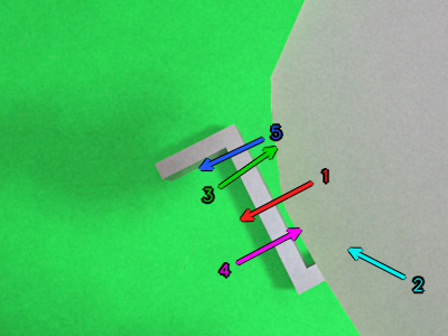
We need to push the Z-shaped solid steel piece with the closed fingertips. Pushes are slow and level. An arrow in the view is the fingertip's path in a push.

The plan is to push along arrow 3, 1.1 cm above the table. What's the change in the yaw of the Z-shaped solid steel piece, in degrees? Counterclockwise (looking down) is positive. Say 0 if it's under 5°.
-23
